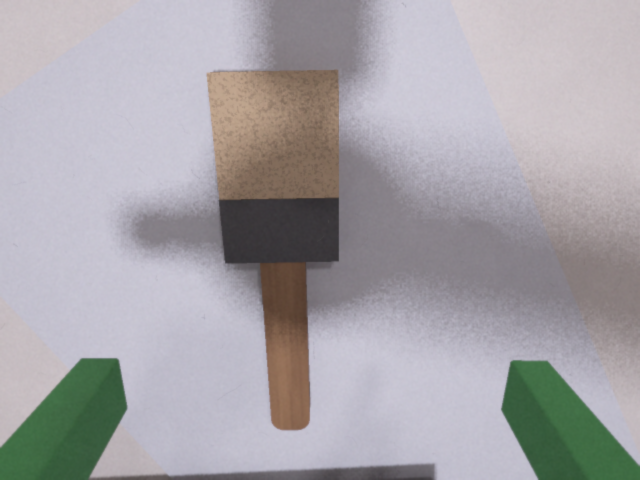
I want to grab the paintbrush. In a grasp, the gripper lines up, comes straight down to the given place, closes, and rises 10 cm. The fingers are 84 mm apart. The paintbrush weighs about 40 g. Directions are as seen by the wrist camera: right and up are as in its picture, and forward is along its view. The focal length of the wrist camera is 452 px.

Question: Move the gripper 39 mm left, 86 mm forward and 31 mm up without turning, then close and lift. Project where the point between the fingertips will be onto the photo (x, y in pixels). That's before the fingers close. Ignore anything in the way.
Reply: [223, 243]

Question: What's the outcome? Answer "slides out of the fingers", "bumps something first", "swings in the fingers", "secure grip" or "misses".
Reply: bumps something first

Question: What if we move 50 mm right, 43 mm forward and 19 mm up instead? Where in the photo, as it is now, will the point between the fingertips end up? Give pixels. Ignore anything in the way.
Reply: [476, 281]

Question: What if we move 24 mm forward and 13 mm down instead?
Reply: [316, 403]

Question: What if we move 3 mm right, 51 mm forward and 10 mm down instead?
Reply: [326, 366]

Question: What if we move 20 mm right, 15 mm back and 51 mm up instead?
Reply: [423, 139]
